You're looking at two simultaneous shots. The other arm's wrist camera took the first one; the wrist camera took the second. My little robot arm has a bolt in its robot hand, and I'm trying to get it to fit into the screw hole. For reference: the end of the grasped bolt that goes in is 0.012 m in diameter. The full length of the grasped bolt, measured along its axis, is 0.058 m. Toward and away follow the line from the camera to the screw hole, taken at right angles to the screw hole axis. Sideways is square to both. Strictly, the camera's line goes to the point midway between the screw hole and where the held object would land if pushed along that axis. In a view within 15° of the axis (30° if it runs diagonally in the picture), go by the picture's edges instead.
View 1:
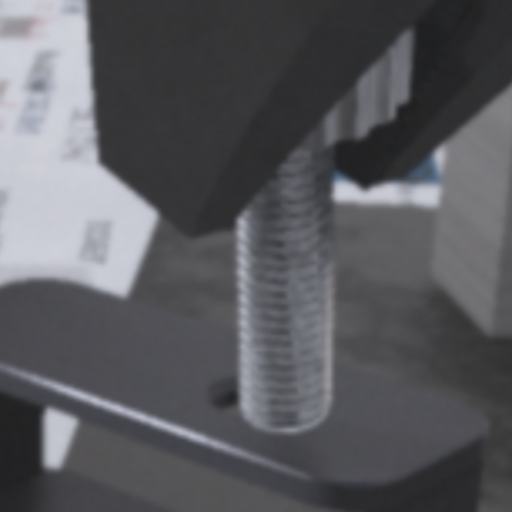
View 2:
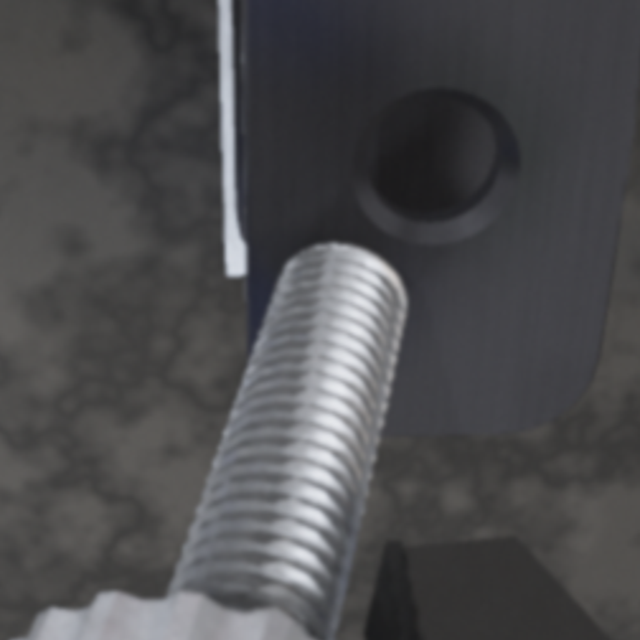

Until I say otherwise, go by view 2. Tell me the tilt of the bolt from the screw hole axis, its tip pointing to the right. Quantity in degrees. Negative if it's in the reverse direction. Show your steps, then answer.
Tip at [342, 295]
30 mm back along its center line: [274, 534]
If it were straight, that would be at [385, 503]
The difference has a component of 117.8 px to the left
At about 13.93 px/mm, that's 117.8 / 13.93 = 8.5 mm
Its rear end leans asin(8.5 / 30) = 16° that way, so its tip points to the right
So: +16

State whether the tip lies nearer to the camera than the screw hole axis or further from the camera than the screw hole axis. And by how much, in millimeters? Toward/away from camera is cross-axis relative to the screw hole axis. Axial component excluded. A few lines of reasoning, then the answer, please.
View 2: tip at [342, 295], screw hole at [436, 168]
View 1: tip at [285, 408], screw hole at [258, 395]
Let g be the gap along the axis, d the offset away from view 2's camera, and s the offset to the right in view 2
s ≈ -11.5 mm
In view 2 it looks 7.1 mm out along the axis: 0.43 g + 0.9 d + 0.11 s = 7.1
In view 1 it looks -1.5 mm out along the axis: 0.92 g - 0.12 d + 0.37 s = -1.5
Solving: g = 4.0 mm, d = 7.4 mm
So: 7.4 mm further

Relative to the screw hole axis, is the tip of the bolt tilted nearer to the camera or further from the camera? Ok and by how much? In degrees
2° nearer

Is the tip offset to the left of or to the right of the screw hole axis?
left
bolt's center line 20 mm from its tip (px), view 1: [285, 285]
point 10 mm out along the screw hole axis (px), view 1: [263, 329]
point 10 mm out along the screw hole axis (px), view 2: [457, 216]
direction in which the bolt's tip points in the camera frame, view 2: [0.25, -0.70, 0.67]
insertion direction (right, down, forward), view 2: [-0.01, -0.63, 0.78]
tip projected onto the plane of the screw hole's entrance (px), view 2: [337, 274]
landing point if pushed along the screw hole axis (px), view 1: [283, 435]
